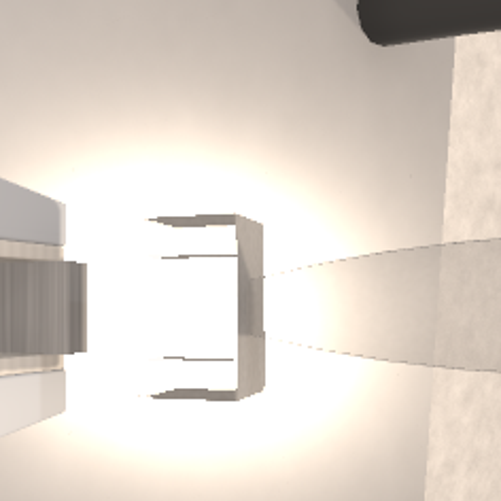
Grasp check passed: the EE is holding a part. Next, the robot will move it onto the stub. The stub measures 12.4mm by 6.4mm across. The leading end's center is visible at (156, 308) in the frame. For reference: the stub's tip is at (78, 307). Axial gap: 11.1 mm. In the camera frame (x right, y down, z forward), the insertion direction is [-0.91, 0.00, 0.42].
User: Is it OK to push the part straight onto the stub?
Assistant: Yes. It's lined up and straight, so slide it straight on.
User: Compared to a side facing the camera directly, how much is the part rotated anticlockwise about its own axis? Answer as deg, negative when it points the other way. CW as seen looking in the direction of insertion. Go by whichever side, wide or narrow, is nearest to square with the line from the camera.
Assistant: 0
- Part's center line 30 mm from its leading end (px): (401, 306)
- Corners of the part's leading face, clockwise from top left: (133, 217), (175, 228), (176, 387), (134, 398)
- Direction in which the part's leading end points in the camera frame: [-0.91, 0.01, 0.42]
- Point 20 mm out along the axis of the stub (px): (222, 307)
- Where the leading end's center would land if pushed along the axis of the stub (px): (79, 308)
